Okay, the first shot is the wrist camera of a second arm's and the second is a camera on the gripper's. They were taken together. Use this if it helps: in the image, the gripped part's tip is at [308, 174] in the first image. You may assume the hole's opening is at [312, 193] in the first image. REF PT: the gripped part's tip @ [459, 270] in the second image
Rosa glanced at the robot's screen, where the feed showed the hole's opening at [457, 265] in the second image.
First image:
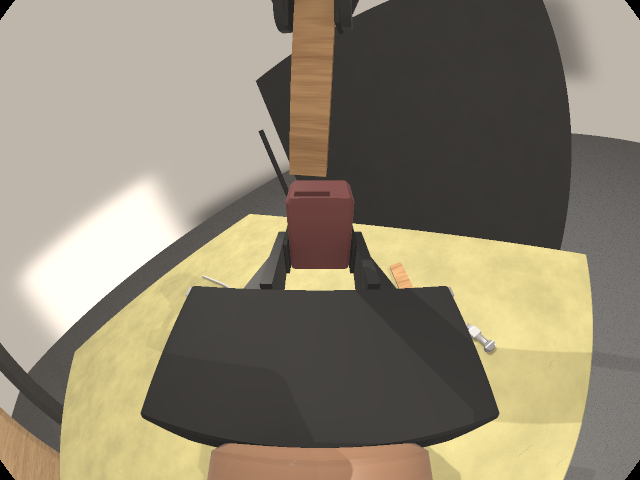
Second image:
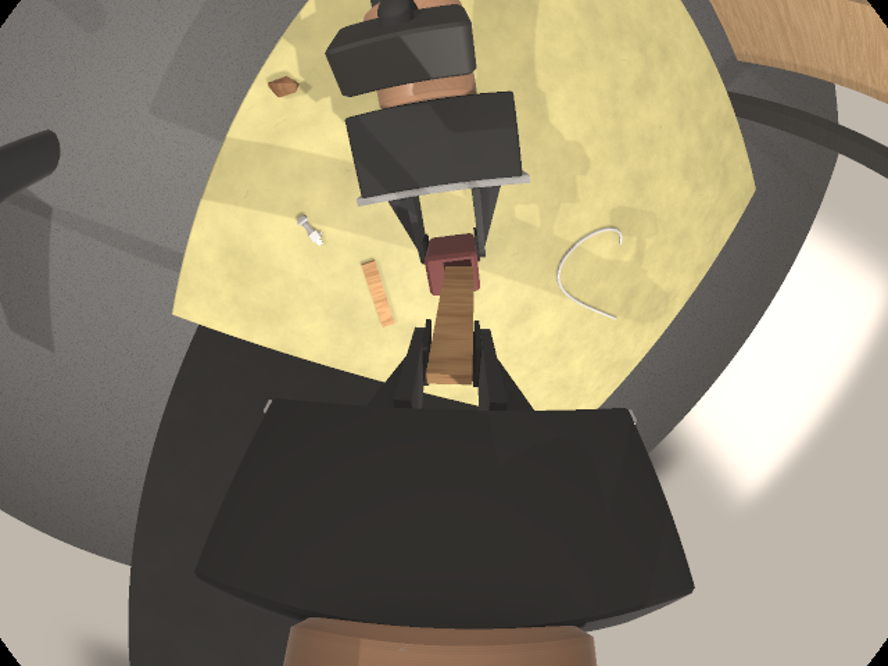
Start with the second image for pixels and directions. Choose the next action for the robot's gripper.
Swing the gripped part's rear end 2° right and 3° to the near side, pivoting on its tip. Turn it 7° counterclockwise, as seen from its rear end. Move the gripped part 1 mm left and 1 mm to the far side. Then push it straight in.
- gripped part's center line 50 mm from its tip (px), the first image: [312, 69]
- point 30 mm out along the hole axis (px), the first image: [311, 135]
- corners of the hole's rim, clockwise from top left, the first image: [294, 191], [329, 191], [330, 196], [293, 196]
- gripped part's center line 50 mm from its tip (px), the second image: [455, 313]
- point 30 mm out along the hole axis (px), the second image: [457, 284]
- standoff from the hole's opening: 11 mm
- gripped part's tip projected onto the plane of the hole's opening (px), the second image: [459, 263]
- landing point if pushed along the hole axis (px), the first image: [308, 194]
